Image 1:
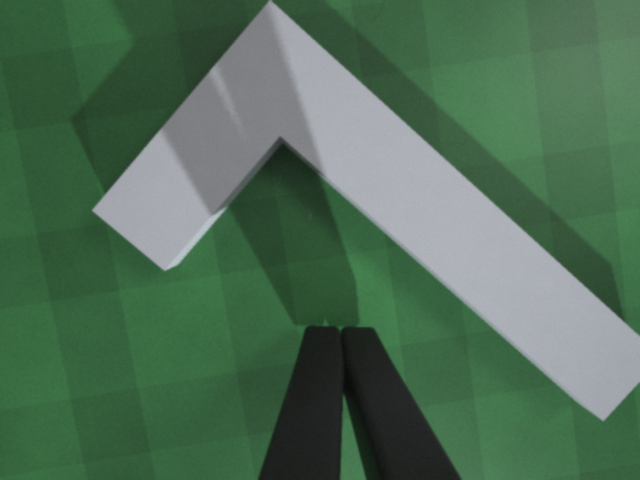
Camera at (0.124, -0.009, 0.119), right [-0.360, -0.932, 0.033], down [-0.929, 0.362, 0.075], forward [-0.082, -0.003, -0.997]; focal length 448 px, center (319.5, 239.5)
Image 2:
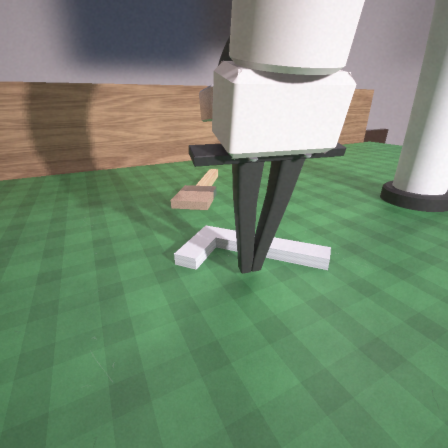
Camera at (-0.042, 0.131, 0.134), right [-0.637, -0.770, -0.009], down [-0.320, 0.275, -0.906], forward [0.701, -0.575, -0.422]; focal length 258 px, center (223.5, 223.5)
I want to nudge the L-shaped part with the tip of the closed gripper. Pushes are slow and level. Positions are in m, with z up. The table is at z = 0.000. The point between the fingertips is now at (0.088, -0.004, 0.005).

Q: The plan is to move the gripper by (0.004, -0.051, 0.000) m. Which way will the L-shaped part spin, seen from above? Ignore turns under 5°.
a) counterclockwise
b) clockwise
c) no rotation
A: a

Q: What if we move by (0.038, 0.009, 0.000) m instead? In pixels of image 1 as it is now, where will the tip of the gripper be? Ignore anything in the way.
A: (253, 217)
